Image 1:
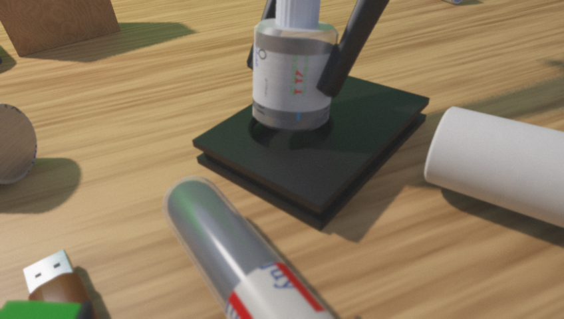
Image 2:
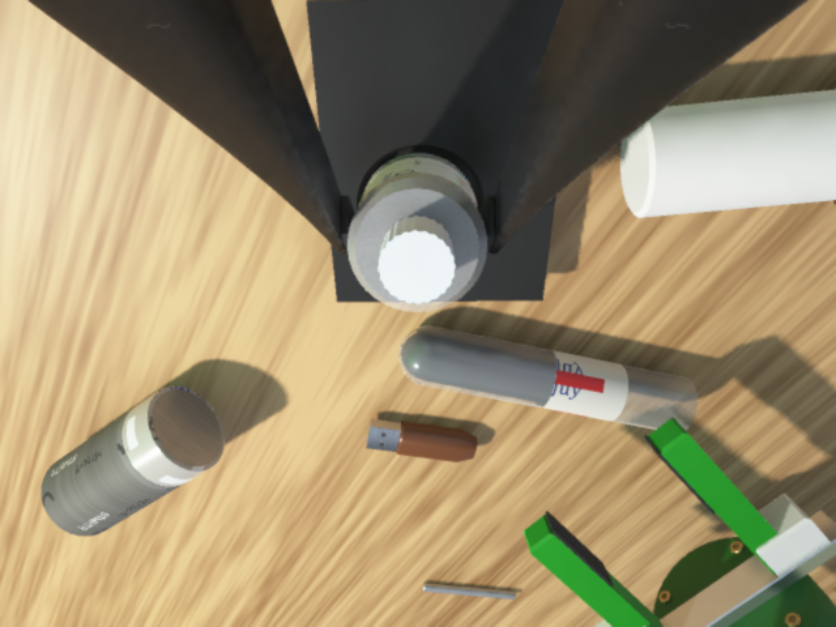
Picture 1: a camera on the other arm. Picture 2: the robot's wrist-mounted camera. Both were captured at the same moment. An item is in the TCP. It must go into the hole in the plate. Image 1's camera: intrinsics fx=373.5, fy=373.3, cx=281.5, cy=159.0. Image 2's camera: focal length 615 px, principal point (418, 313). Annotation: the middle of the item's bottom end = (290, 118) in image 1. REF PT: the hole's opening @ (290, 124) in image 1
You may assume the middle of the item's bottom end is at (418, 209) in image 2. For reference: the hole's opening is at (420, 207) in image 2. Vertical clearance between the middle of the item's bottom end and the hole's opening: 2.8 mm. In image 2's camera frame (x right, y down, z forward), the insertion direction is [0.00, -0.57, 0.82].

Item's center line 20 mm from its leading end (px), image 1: (293, 71)
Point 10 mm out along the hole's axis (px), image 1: (289, 104)
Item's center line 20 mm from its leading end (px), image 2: (418, 229)
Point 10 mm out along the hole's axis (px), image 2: (420, 223)
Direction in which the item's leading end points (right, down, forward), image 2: [0.01, -0.40, 0.92]
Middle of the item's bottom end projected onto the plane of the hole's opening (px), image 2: (418, 205)
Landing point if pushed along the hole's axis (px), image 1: (290, 123)
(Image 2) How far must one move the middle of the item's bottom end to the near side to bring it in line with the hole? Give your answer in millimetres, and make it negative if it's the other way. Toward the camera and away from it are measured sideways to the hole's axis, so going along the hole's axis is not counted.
-0.5
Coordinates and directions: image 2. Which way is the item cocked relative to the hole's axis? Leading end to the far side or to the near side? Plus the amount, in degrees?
11° to the far side
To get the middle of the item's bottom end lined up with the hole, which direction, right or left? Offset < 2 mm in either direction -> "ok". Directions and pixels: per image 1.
ok
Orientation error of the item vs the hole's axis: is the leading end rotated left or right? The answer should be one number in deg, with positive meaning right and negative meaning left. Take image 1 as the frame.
-7
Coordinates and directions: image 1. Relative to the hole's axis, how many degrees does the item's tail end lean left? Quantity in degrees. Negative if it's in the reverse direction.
-7
